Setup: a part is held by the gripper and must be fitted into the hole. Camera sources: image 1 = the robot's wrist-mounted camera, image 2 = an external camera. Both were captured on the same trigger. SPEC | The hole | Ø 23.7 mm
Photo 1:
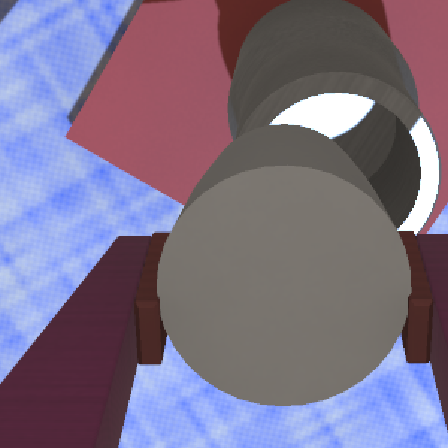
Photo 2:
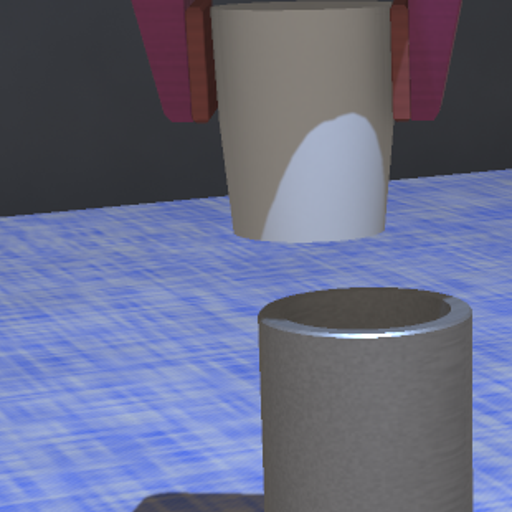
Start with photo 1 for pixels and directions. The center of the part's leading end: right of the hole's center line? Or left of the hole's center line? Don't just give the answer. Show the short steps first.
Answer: Leading end at (283, 202), hole at (336, 175)
Gap along the axis ≈ 11.0 mm
Pushed straight in, it lands at (283, 178)
Its miss has a component of 53.1 px left
Scale that way ≈ 7.19 px/mm
Offset = 53.1 / 7.19 = 7.4 mm
Answer: left
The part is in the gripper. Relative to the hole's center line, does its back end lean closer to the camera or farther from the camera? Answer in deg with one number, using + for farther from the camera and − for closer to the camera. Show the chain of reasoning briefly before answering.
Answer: If it were straight, the part would be seen about 18° from end-on
It's seen about 16° from end-on
Its back end leans 18 - 16 = 2° closer to the camera, so its leading end points farther from the camera
Answer: -2
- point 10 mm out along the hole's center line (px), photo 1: (340, 197)
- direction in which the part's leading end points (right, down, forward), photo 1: [-0.02, -0.20, 0.98]
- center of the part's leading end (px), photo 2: (309, 230)
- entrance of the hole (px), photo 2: (365, 309)
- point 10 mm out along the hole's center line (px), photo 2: (363, 237)
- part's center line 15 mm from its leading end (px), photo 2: (306, 118)
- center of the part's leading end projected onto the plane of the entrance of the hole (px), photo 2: (311, 309)
